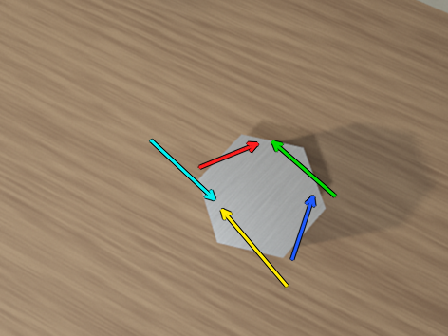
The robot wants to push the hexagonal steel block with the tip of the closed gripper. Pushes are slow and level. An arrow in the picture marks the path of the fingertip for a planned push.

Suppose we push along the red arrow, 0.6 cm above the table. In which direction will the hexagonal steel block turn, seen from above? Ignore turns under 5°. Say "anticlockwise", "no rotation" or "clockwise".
clockwise
